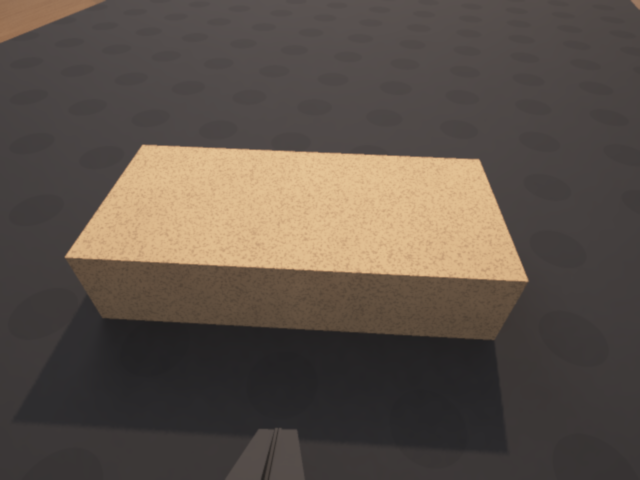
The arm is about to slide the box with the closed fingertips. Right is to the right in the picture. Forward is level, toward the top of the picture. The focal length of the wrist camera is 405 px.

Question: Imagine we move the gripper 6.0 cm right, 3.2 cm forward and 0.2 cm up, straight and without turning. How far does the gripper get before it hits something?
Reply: All the way
